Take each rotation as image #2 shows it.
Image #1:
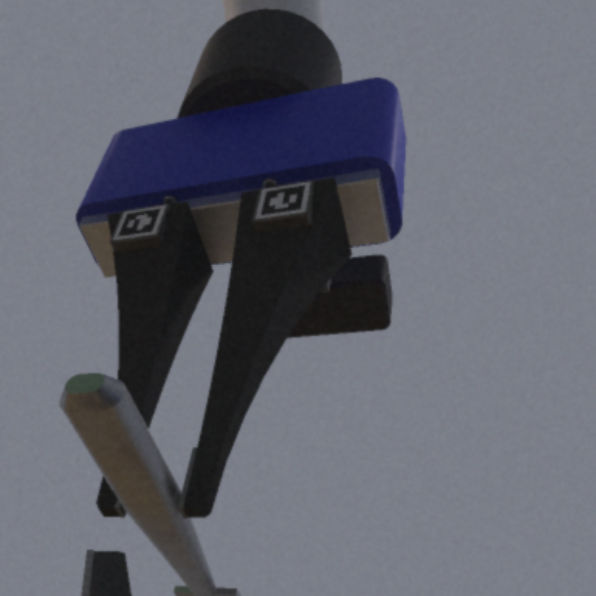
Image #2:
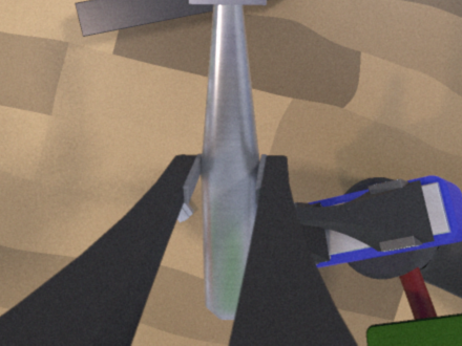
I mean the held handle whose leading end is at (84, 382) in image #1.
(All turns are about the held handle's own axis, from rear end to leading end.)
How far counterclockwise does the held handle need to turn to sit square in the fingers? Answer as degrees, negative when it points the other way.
0
